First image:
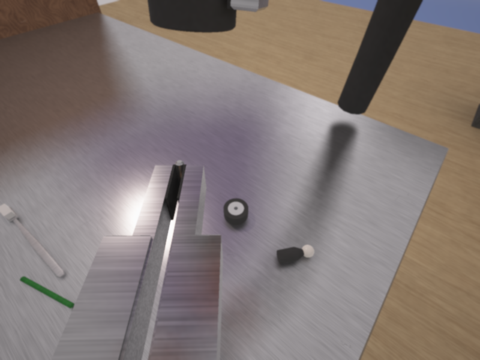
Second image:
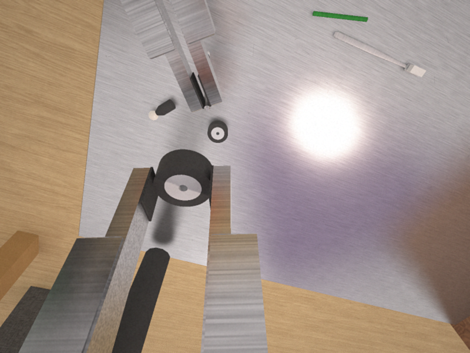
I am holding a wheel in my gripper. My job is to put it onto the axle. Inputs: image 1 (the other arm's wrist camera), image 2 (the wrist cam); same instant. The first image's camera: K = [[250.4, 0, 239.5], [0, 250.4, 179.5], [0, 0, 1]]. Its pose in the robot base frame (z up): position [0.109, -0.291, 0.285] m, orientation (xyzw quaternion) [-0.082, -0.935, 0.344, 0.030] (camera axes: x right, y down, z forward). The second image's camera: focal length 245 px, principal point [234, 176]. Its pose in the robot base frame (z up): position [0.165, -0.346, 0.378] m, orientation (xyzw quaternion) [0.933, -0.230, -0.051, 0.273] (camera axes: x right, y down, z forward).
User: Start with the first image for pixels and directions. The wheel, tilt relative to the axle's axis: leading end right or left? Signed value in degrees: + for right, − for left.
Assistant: -3
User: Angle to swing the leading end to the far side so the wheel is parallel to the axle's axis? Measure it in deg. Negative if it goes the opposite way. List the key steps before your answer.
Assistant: If it were straight, the wheel would be seen about 85° from end-on
It's seen about 82° from end-on
Its rear end leans 85 - 82 = 3° to the near side, so its leading end points to the far side
Answer: -3
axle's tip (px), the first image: [179, 161]
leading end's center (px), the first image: [194, 25]
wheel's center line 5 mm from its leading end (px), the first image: [193, 9]
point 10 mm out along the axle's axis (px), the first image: [176, 145]
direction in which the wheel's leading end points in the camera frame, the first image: [-0.07, 0.78, 0.63]
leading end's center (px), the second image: [186, 169]
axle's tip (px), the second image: [207, 109]
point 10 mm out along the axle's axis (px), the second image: [207, 115]
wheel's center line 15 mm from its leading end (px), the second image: [183, 187]
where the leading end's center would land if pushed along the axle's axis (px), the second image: [190, 115]
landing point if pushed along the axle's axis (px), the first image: [205, 160]
